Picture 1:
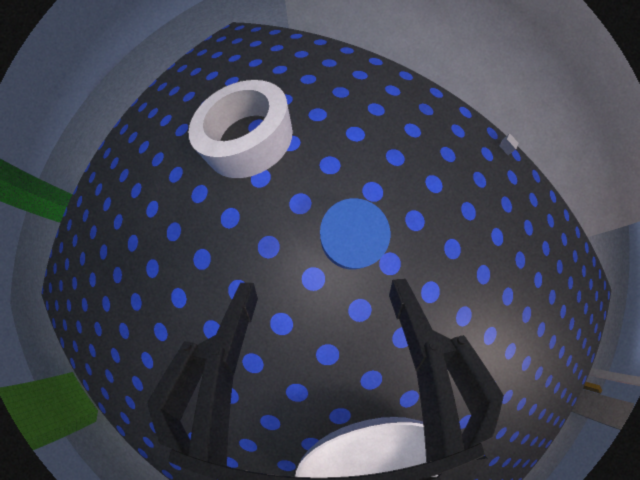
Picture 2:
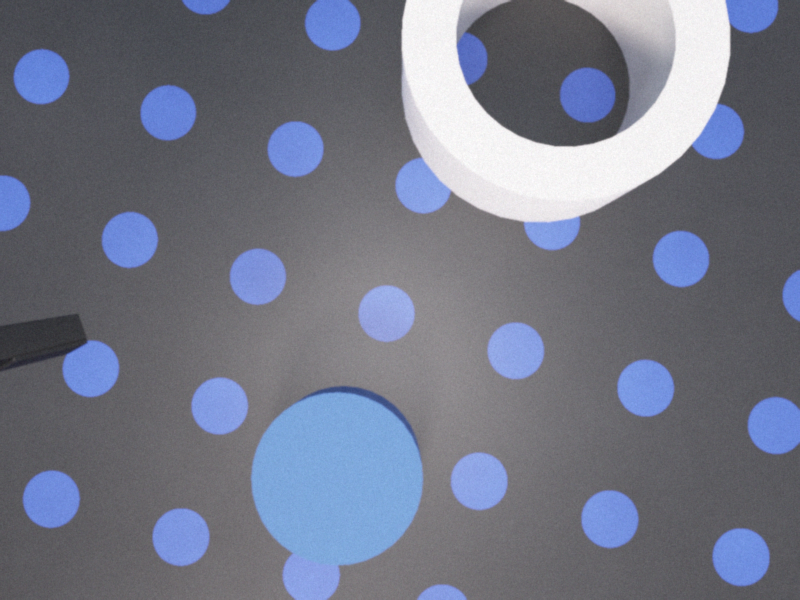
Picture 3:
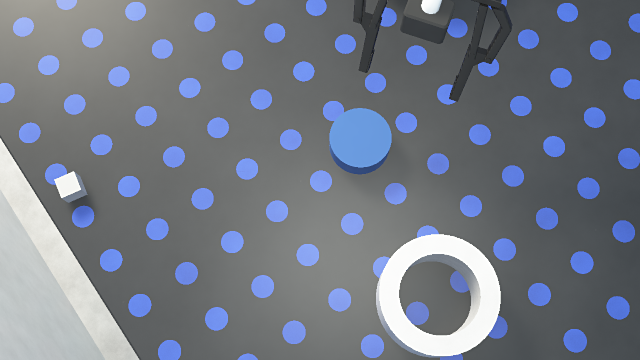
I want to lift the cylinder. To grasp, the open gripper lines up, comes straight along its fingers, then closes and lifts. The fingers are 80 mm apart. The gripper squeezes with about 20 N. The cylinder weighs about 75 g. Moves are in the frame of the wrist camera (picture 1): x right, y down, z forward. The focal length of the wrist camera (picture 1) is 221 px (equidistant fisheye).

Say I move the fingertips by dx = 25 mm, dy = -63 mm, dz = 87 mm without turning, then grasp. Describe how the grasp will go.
It's held firmly, and lifts cleanly.

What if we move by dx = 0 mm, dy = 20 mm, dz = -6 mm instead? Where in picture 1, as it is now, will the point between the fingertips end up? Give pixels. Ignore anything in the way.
(323, 326)

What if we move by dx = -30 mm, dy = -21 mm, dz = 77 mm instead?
(289, 248)
